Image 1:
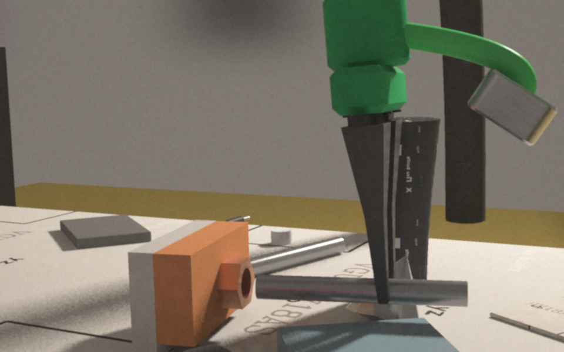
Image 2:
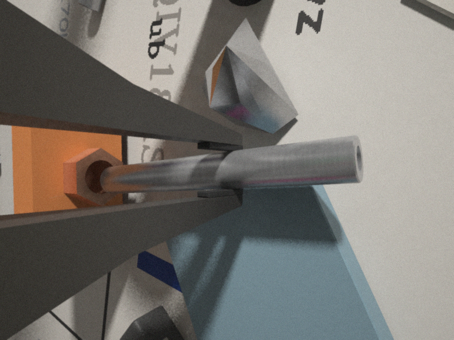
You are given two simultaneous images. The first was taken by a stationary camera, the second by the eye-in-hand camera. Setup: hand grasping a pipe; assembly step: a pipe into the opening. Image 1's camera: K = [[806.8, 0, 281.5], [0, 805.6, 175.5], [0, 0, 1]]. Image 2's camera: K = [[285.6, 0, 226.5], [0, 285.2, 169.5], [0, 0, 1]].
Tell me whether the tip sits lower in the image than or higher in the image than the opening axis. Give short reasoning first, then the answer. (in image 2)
Tip at (112, 180), opening at (101, 177)
Gap along the axis ≈ 7.9 mm
Pushed straight in, it lands at (103, 180)
Its miss has a component of 3.0 px down in the image
Scale that way ≈ 1.84 px/mm
Offset = 3.0 / 1.84 = 1.6 mm
Final answer: lower
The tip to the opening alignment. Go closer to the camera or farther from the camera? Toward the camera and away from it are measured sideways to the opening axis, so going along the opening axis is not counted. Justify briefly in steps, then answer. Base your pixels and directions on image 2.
Image 2: tip at (112, 180), opening at (101, 177)
Image 1: tip at (258, 286), opening at (246, 283)
Let g be the gap along the axis, d the offset away from image 2's camera, and s the offset downward in image 2
s ≈ 1.6 mm
In image 2 it looks 5.4 mm out along the axis: 0.54 g + 0.84 d - 0.01 s = 5.4
In image 1 it looks 7.1 mm out along the axis: 0.95 g + 0.06 d - 0.31 s = 7.1
Solving: g = 7.9 mm, d = 1.4 mm
Final answer: closer
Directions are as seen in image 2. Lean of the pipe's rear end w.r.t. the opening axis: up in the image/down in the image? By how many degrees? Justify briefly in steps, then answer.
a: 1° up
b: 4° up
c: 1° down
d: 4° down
Tip at (112, 180)
50 mm back along its center line: (183, 174)
If it were straight, that would be at (183, 182)
The difference has a component of 8.2 px up in the image
At about 2.32 px/mm, that's 8.2 / 2.32 = 3.5 mm
Its rear end leans asin(3.5 / 50) = 4° that way, so its tip points down in the image
Final answer: b
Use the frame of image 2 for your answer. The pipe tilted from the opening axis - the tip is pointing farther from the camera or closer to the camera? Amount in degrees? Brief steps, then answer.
Tip at (112, 180)
50 mm back along its center line: (183, 174)
If it were straight, that would be at (183, 182)
The difference has a component of 0.5 px closer to the camera
At about 1.58 px/mm, that's 0.5 / 1.58 = 0.3 mm
Its rear end leans asin(0.3 / 50) = 0° that way
Final answer: 0°
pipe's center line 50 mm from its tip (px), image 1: (342, 289)
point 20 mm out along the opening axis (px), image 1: (278, 285)
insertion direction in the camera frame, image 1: [-0.96, -0.01, 0.28]
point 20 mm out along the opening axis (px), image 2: (125, 177)
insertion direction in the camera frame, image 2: [-0.83, 0.00, 0.55]
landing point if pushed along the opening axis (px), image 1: (245, 286)
